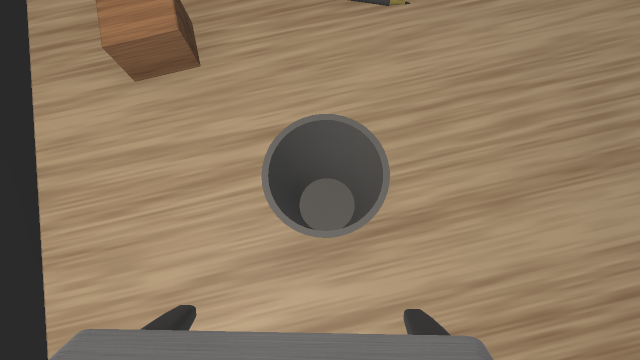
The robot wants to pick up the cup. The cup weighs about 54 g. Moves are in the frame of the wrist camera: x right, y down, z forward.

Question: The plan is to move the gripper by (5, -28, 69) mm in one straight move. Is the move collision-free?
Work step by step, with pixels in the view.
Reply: Path of the gripper's tip: (299, 313) to (316, 210)
Height above the table: 162 mm to 102 mm
Nothing is in the way.
Answer: Yes

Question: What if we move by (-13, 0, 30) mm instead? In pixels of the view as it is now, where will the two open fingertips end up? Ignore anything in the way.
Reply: (186, 287) and (354, 290)

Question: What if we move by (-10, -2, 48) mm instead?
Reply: (206, 271) and (358, 274)

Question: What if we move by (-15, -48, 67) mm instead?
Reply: (207, 167) and (344, 168)

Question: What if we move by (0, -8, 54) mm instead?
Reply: (231, 256) and (379, 258)

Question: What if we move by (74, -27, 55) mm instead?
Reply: (397, 214) and (545, 215)

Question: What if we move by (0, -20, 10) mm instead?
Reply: (205, 243) and (398, 246)
